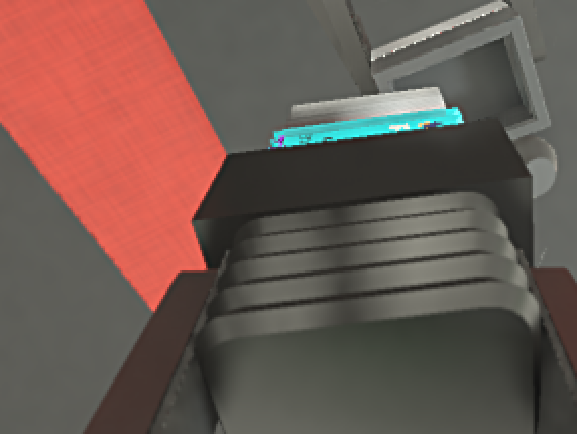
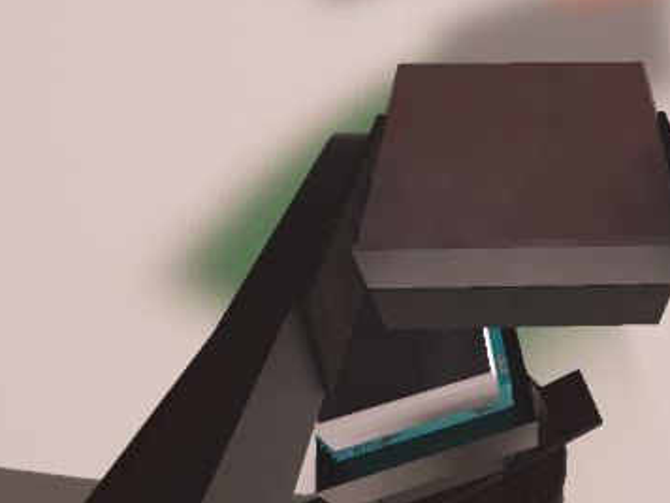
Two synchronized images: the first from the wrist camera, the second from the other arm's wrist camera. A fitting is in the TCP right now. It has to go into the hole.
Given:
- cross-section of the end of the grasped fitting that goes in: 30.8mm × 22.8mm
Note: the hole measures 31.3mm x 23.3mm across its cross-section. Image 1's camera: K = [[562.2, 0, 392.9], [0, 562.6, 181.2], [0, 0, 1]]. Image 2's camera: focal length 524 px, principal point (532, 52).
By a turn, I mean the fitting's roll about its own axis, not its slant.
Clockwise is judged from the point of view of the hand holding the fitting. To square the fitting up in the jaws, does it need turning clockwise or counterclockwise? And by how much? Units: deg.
Clockwise, 8.0°
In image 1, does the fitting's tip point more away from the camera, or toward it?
Away
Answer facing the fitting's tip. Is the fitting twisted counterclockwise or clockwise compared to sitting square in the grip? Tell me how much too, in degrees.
Clockwise, 8.0°
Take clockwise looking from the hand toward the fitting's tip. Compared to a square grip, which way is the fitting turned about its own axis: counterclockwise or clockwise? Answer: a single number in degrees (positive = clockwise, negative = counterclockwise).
-8.0
